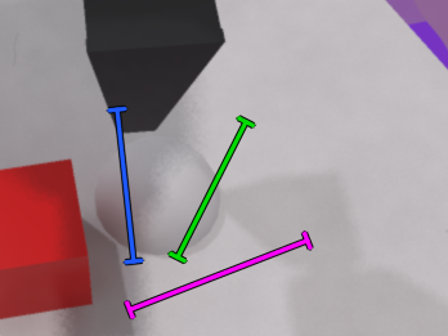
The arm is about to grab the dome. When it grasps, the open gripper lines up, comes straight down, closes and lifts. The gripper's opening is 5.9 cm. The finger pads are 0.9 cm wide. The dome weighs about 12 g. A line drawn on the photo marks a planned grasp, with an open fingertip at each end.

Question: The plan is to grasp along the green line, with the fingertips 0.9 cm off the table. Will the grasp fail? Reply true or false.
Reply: true
